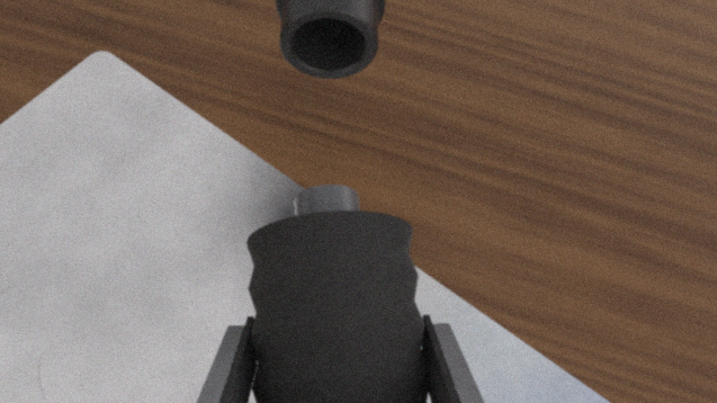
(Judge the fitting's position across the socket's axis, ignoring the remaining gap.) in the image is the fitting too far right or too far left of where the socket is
too far right
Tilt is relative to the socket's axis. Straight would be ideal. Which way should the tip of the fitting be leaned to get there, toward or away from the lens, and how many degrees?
Away from the lens, 4.9°
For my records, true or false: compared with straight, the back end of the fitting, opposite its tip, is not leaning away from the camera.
False
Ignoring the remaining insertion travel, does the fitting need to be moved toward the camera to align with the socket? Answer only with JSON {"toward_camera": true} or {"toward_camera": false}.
{"toward_camera": true}
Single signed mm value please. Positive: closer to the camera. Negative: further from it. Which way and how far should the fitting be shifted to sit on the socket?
10.8
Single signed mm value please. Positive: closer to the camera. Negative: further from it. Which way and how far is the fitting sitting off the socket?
-10.8
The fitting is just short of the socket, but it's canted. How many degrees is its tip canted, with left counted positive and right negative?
+6.6°
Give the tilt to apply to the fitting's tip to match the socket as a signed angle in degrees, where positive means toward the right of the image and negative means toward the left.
+6.6°
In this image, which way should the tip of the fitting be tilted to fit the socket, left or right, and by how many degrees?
Right, 6.6 degrees
